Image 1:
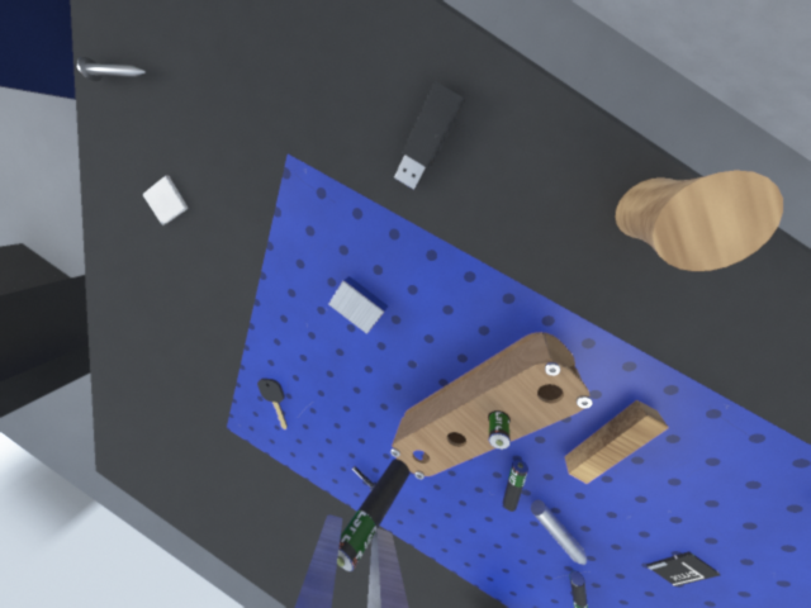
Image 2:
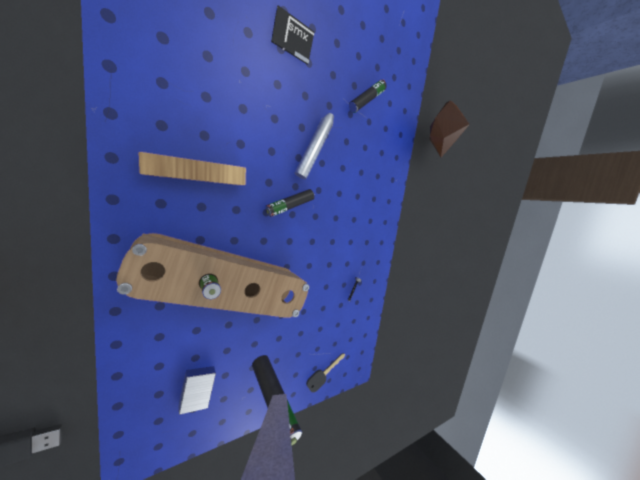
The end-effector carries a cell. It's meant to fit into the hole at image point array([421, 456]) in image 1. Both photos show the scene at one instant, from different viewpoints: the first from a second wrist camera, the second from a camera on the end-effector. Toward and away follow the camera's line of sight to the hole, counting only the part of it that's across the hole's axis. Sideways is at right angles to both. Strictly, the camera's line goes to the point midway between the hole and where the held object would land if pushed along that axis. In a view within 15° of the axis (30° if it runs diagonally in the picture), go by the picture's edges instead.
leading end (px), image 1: (400, 467)
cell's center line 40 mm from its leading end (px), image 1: (348, 548)
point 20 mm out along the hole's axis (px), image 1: (413, 485)
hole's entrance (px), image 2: (288, 297)
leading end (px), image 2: (260, 361)
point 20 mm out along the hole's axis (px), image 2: (299, 308)
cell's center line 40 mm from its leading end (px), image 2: (288, 430)
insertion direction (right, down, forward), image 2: [-0.52, -0.21, 0.83]
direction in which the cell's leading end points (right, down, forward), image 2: [-0.51, -0.43, 0.74]
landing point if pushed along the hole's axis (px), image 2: (243, 327)
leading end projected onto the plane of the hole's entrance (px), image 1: (418, 409)

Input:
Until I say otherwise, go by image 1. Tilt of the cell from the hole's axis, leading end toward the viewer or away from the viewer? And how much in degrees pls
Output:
away, 1 deg

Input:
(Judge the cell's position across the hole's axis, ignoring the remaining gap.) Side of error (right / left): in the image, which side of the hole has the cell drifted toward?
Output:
Left

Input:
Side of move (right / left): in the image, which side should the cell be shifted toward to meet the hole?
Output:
Right

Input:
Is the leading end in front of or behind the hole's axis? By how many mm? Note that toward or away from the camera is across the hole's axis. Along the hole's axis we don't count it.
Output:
in front, 39.2 mm
